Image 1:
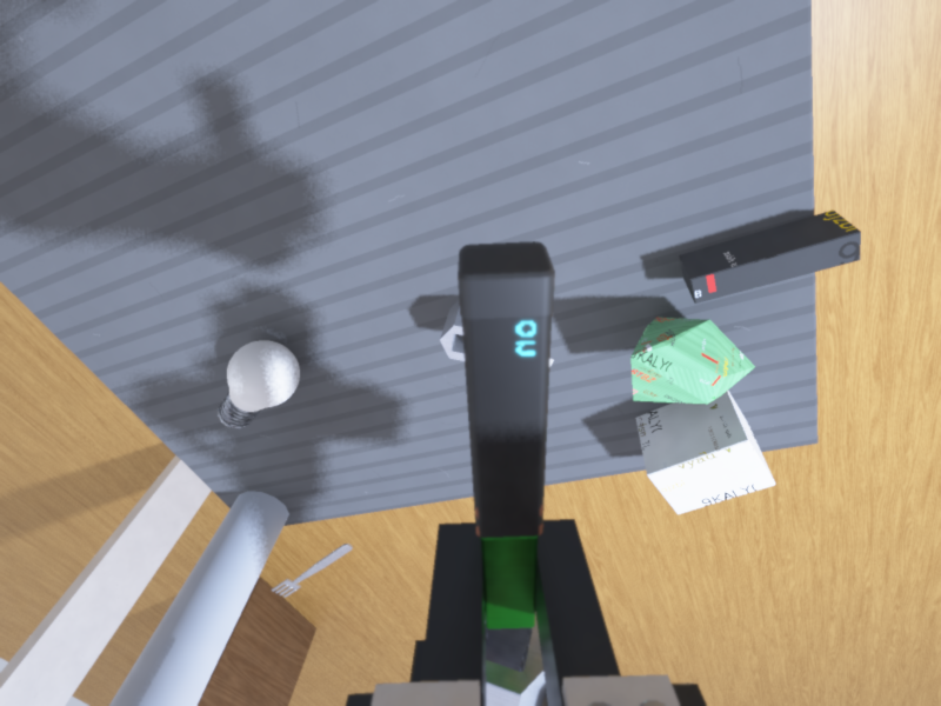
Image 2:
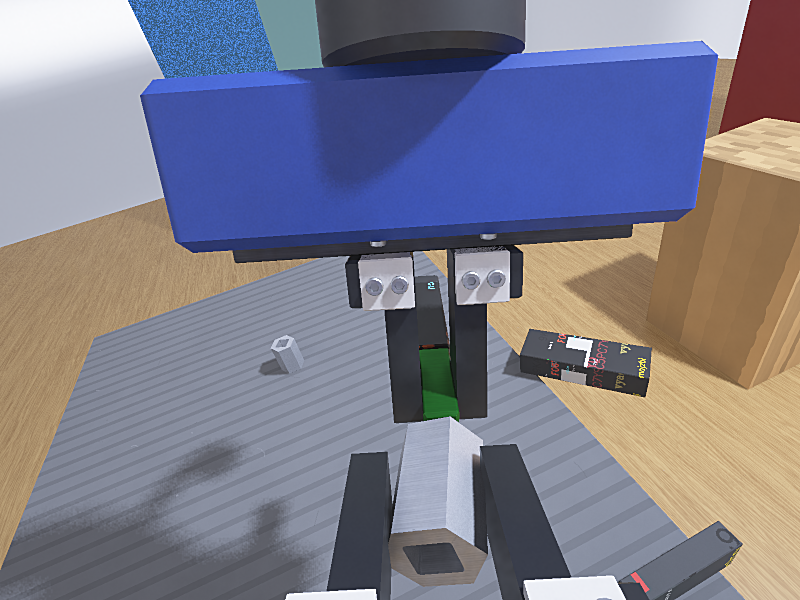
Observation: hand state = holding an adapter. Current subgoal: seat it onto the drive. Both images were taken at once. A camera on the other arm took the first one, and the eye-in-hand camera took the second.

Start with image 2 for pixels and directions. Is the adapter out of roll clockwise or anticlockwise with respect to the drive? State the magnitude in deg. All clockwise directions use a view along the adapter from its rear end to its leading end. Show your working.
Across its leading end, its midline runs from [403, 452] to [480, 439]
Matched to the drive, that would run from [401, 443] to [481, 448]
So it's rolled about 17° anticlockwise
Final answer: Anticlockwise, 17°

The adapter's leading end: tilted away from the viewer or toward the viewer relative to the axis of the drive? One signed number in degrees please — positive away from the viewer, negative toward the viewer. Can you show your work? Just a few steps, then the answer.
Leading end at [440, 446]
30 mm back along its center line: [435, 534]
If it were straight, that would be at [451, 537]
The difference has a component of 3.4 px toward the viewer
At about 2.03 px/mm, that's 3.4 / 2.03 = 1.7 mm
Its rear end leans asin(1.7 / 30) = 3° that way, so its leading end points away from the viewer
Final answer: +3

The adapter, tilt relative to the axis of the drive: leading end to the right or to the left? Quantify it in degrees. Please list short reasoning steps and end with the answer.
Leading end at [440, 446]
30 mm back along its center line: [435, 534]
If it were straight, that would be at [451, 537]
The difference has a component of 15.3 px to the left
At about 3.71 px/mm, that's 15.3 / 3.71 = 4.1 mm
Its rear end leans asin(4.1 / 30) = 8° that way, so its leading end points to the right
Final answer: Right, 8°

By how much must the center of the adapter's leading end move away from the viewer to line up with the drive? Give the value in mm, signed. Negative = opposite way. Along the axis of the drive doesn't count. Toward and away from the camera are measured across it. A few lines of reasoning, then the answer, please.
Image 2: leading end at [440, 446], drive at [441, 427]
Image 1: leading end at [505, 641], drive at [509, 607]
Let g be the gap along the axis, d the offset away from image 2's camera, and s the offset to the right in image 2
s ≈ -1.1 mm
In image 2 it looks 5.9 mm out along the axis: 0.76 g + 0.66 d = 5.9
In image 1 it looks 8.3 mm out along the axis: 0.52 g - 0.86 d + 0.01 s = 8.3
Solving: g = 10.6 mm, d = -3.3 mm
Final answer: +3.3
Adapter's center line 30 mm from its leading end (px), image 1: [492, 699]
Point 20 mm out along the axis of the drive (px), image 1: [509, 647]
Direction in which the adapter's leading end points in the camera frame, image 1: [0.10, -0.87, -0.49]
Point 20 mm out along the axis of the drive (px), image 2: [447, 476]
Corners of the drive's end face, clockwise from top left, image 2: [426, 417], [456, 415], [456, 436], [427, 438]
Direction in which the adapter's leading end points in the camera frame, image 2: [0.12, -0.50, 0.86]
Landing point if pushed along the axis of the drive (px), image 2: [437, 421]
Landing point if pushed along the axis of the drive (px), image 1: [504, 619]

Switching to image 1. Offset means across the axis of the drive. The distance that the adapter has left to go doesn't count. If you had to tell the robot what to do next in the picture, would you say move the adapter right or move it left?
I'd say move it right.

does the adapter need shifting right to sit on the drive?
yes
